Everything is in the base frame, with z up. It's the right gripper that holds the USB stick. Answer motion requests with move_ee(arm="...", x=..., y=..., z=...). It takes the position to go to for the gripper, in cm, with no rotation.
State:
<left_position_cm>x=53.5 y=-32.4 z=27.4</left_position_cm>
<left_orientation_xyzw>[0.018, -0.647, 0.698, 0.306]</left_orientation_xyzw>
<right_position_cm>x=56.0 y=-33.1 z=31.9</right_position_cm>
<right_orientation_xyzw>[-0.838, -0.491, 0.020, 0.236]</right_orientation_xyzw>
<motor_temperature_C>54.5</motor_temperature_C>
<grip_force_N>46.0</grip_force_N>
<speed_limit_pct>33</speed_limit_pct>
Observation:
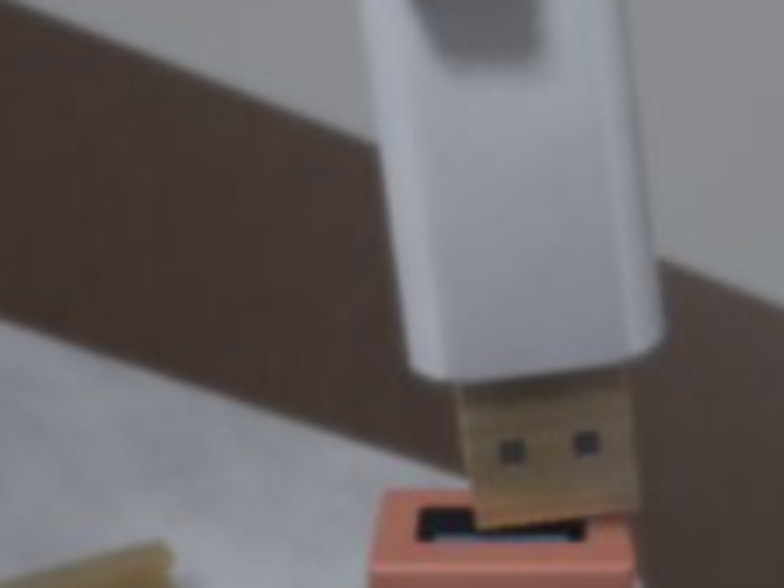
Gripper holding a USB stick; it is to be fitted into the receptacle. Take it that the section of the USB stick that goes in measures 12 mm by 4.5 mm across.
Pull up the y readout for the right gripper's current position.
-33.1

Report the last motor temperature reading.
54.5 C
